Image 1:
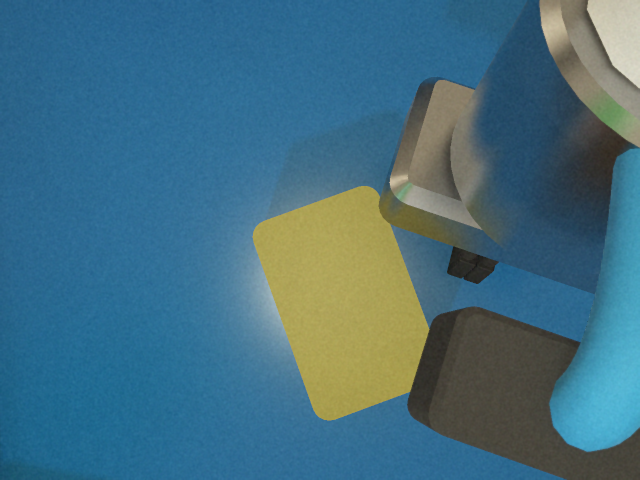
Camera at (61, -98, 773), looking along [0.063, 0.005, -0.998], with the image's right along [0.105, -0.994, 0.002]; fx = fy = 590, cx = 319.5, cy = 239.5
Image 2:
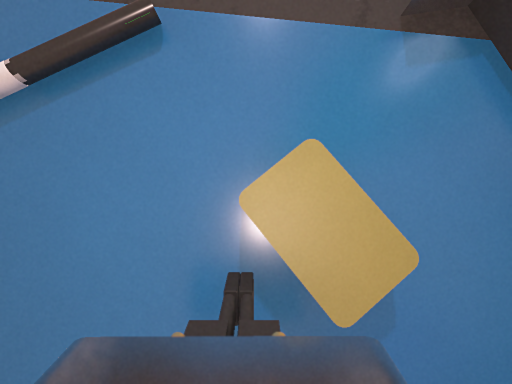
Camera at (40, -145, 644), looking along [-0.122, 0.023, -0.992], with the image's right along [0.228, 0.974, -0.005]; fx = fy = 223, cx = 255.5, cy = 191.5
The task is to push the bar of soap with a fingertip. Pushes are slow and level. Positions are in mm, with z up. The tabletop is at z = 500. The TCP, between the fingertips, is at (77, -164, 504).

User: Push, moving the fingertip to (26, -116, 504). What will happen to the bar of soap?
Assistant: It slides, and turns clockwise by about 45° (seen from above).

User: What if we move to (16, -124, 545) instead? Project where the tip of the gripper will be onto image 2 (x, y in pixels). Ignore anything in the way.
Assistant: (290, 157)
